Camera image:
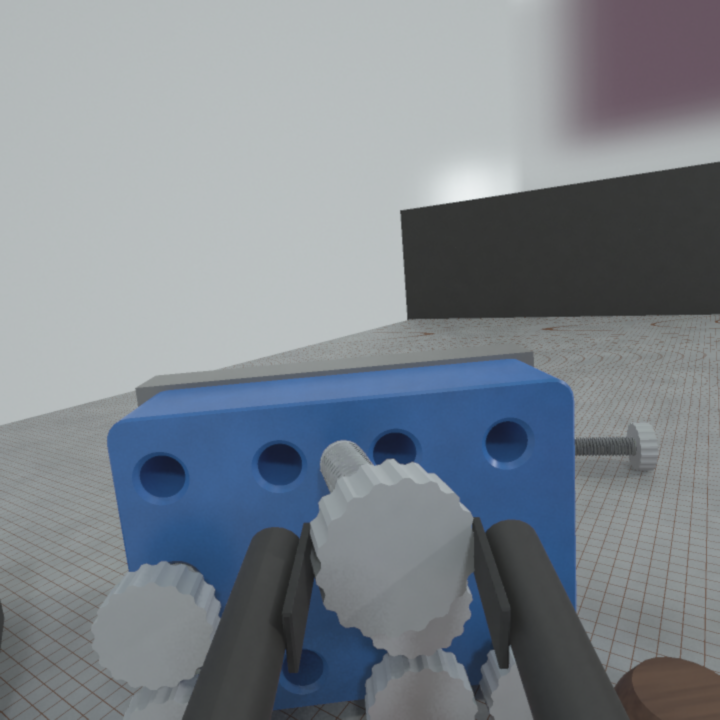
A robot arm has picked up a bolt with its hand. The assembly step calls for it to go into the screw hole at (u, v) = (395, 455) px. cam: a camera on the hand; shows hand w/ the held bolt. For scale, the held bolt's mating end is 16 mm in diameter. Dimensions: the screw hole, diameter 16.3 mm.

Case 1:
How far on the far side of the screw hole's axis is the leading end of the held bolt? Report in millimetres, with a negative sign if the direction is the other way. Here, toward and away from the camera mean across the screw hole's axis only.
-6.5

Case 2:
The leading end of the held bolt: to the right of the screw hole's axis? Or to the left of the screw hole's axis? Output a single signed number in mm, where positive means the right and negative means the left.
-19.0

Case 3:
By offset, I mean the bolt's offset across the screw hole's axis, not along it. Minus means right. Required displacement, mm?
-19.0 mm

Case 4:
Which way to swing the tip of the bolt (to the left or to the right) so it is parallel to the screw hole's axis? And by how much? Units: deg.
10° right

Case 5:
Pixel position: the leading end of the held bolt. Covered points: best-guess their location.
[342, 461]

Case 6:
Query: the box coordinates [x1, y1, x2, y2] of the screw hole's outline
[373, 433, 417, 476]

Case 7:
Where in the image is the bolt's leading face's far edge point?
[346, 480]

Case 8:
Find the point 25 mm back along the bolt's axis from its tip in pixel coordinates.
[359, 491]

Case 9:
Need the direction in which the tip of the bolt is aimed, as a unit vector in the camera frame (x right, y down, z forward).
[-0.25, -0.15, 0.96]

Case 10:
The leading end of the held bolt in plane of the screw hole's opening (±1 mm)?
No

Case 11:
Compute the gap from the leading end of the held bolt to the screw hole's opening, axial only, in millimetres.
11.6

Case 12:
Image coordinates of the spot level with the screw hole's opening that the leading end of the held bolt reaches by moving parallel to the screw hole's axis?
[341, 450]

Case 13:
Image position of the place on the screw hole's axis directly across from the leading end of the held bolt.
[399, 466]

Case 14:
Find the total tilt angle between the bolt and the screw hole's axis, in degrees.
10

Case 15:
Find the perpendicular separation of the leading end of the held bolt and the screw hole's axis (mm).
20.0
